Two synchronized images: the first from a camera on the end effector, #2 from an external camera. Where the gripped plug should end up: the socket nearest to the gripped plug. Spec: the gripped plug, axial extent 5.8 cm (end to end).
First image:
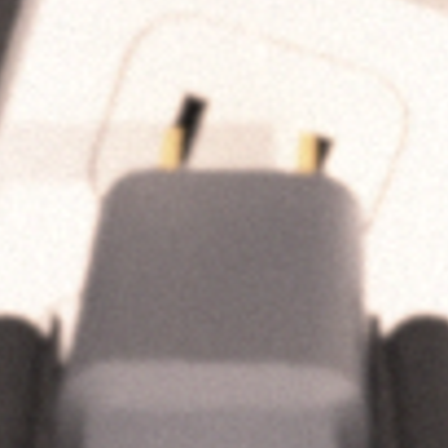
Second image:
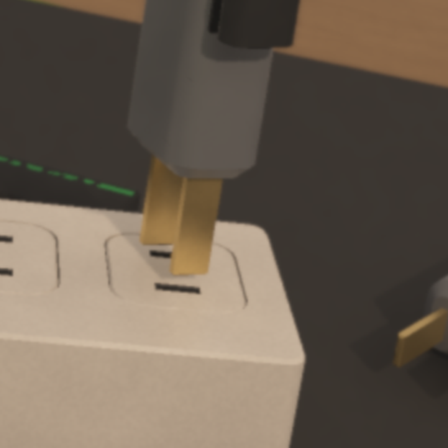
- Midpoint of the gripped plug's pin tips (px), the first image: (239, 160)
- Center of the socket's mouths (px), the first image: (248, 149)
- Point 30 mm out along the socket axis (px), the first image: (253, 296)
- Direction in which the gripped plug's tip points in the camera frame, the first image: [0.05, -0.50, 0.86]
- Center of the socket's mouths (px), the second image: (174, 271)
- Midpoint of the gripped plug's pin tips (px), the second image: (172, 259)
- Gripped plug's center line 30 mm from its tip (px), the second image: (198, 87)
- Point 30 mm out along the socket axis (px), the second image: (201, 103)
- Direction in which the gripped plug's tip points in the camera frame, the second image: [-0.14, 0.97, 0.21]
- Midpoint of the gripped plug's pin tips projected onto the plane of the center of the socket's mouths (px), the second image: (171, 269)
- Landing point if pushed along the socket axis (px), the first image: (238, 151)
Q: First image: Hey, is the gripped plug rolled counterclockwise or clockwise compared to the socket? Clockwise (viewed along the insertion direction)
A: Counterclockwise
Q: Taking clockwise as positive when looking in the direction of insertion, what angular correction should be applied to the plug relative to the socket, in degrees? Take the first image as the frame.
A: 19°
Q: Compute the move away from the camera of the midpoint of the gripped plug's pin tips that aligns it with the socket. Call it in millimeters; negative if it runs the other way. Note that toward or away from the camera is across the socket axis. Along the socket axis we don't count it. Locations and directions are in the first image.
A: 0
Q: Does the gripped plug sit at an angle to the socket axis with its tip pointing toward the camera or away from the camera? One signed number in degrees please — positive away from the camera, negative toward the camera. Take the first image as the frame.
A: 1
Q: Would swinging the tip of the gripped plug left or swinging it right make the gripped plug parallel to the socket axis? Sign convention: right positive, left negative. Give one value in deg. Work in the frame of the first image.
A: -3
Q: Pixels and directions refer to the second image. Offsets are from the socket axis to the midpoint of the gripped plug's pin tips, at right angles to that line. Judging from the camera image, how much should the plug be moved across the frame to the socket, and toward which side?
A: 1 mm toward the right
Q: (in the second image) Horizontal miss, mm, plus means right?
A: -1 mm
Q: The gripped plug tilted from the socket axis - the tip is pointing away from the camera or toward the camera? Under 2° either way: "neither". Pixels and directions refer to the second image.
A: Toward
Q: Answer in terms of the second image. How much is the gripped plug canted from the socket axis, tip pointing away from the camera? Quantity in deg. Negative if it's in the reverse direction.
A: -3
